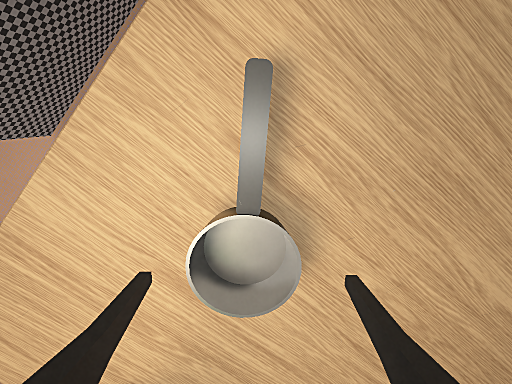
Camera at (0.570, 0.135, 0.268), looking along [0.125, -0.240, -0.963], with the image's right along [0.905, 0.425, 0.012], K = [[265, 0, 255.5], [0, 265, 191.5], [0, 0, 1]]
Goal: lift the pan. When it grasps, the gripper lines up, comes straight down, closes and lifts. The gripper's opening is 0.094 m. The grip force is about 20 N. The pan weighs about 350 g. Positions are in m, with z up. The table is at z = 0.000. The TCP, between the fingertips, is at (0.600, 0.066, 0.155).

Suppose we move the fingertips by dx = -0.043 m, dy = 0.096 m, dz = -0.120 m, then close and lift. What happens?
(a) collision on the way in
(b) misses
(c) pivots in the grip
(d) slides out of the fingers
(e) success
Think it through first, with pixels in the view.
Open fingertips: (194, 77) and (309, 80)
Their height above the table: 0.035 m
Way in: clear.
The fingers overlap it by 0.006 m from their tips.
Width at the pads: 0.021 m
Once gripped, the pads press on it head-on.
Weight: about 350 g
Center of mass: (245, 244), 0.158 m horizontally from the middle of where it's gripped
That's more twist than the pads can resist.
Answer: c
